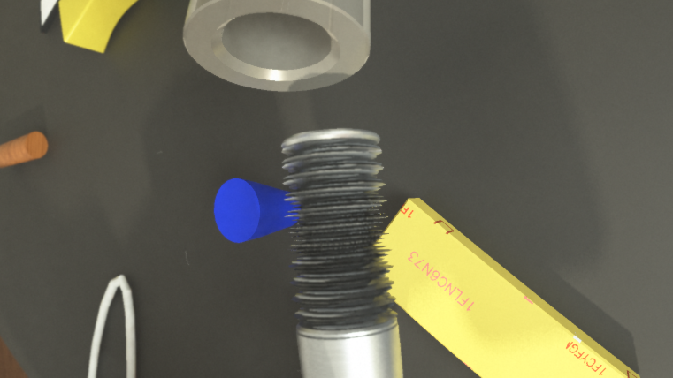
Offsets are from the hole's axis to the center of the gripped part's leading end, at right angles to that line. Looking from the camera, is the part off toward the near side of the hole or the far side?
Far side
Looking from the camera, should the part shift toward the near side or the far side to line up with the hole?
Near side
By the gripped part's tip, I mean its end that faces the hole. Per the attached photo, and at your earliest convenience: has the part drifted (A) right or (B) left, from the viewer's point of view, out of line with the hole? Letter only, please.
A
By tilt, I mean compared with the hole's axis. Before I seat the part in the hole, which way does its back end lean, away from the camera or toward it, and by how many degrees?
Away from the camera, by 9 degrees.
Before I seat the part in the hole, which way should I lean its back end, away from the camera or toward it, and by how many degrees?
Toward the camera, by 9 degrees.
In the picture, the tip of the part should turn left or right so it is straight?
right
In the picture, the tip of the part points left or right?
left
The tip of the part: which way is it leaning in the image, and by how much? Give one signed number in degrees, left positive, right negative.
6°
